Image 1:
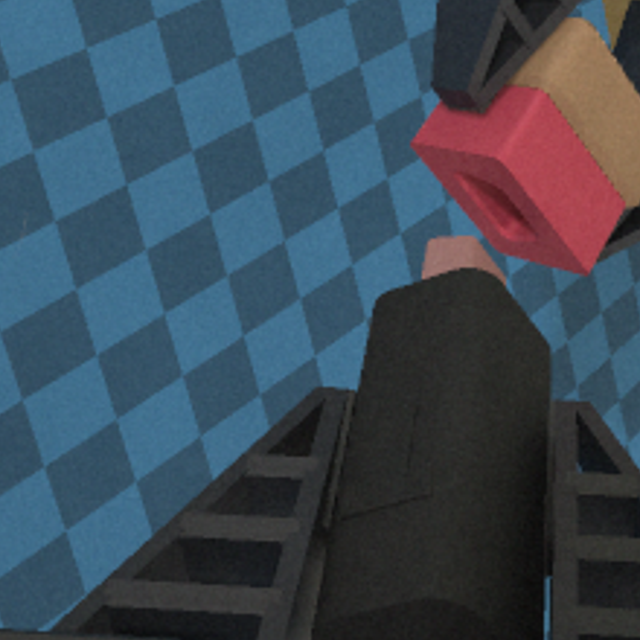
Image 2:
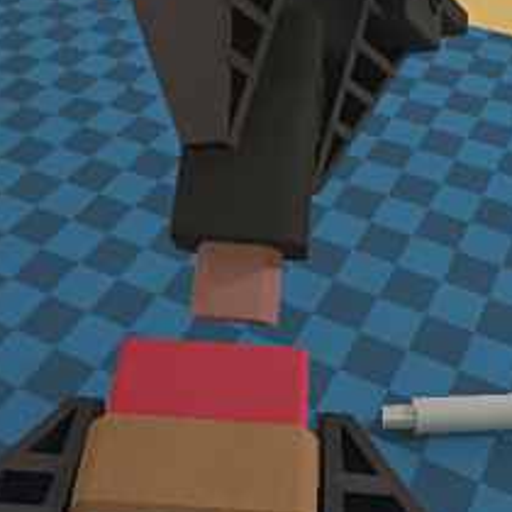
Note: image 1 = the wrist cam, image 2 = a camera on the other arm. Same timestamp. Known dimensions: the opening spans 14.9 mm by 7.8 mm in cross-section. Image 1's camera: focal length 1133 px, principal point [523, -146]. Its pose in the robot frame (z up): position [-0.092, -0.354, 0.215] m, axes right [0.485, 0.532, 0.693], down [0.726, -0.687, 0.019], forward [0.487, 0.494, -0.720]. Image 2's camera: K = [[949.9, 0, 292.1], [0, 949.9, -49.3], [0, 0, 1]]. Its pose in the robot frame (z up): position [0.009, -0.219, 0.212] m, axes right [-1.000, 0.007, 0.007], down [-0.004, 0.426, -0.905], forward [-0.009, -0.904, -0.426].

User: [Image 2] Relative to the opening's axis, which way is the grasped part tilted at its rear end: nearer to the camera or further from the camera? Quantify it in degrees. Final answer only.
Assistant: Nearer, 32.7 deg
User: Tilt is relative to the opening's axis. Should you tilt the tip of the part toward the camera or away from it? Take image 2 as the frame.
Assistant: toward
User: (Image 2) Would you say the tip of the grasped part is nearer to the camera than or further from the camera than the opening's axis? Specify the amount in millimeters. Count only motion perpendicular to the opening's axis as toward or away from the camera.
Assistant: Nearer, 2.6 mm
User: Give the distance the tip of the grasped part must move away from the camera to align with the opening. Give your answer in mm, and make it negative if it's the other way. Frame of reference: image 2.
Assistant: 2.6
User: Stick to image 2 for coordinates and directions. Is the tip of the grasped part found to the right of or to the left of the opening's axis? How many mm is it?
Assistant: Right, 1.2 mm
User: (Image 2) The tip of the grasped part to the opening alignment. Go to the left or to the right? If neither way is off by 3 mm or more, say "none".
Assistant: none
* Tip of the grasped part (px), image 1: [470, 263]
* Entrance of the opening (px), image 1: [498, 209]
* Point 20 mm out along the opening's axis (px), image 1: [418, 339]
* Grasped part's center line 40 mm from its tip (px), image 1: [436, 587]
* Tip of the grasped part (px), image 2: [231, 320]
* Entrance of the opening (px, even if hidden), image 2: [215, 386]
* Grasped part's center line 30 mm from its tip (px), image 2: [252, 122]
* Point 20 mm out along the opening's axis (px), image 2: [229, 273]
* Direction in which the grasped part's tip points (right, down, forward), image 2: [-0.08, 0.88, -0.46]
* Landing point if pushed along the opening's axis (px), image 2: [225, 375]
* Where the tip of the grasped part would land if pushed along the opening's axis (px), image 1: [506, 205]
